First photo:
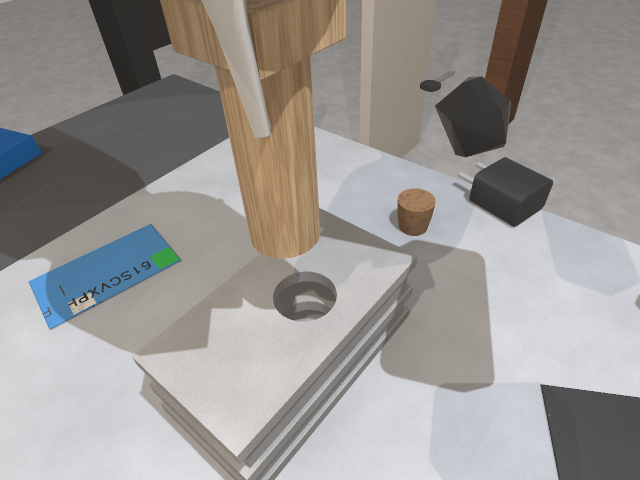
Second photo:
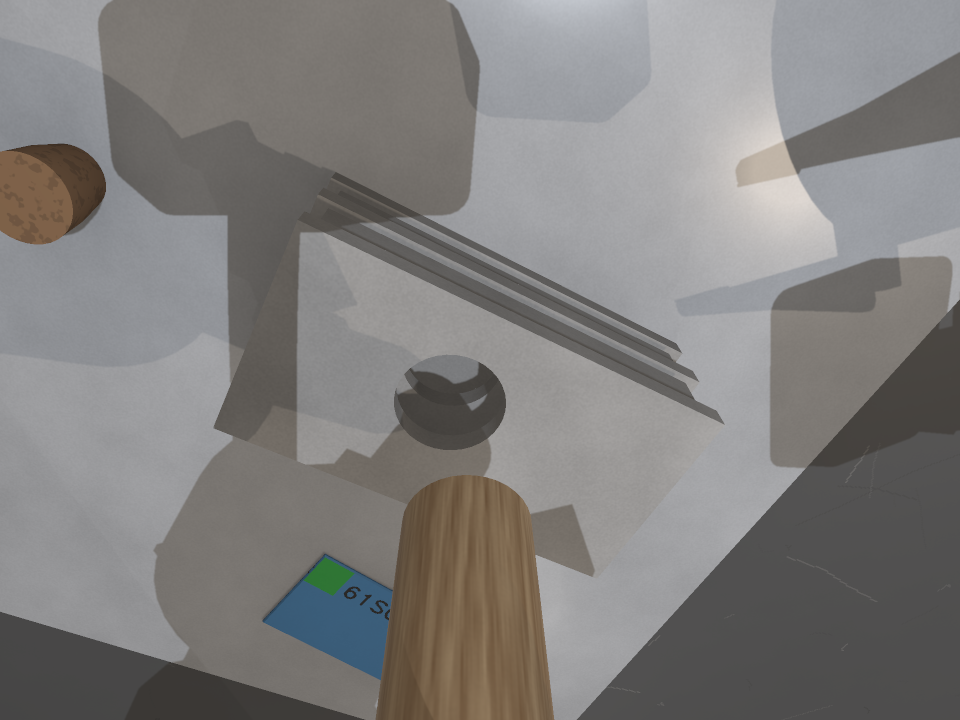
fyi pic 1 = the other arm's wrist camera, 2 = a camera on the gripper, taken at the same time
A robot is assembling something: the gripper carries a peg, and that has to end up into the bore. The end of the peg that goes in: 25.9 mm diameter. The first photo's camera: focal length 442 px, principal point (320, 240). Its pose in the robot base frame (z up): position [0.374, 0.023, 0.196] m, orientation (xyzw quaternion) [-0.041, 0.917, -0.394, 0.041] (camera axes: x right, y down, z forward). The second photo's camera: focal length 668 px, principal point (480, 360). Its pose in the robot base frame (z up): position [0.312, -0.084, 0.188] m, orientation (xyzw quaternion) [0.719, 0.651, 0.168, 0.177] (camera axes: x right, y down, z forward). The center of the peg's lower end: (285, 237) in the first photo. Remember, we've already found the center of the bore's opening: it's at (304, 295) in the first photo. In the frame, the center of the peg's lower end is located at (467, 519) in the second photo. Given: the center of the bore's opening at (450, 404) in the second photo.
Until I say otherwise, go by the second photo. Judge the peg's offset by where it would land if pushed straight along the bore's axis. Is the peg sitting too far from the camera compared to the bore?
Yes

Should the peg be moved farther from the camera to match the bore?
No

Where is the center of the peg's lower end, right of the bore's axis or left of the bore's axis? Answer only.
right

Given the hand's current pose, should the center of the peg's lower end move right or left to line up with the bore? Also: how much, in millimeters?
left, 4.6 mm

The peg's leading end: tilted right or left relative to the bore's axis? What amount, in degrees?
0 degrees
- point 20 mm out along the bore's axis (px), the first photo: (301, 263)
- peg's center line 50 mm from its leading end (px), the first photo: (269, 113)
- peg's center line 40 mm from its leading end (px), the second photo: (465, 703)
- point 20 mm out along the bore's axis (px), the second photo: (447, 451)
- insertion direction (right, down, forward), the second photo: [-0.01, -0.47, 0.88]
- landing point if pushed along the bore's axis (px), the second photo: (468, 416)
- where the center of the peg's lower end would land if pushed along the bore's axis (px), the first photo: (294, 302)

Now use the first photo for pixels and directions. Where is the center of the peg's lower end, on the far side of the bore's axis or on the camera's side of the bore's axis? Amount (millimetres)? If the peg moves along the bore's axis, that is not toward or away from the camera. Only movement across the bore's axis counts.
camera's side, 3.0 mm
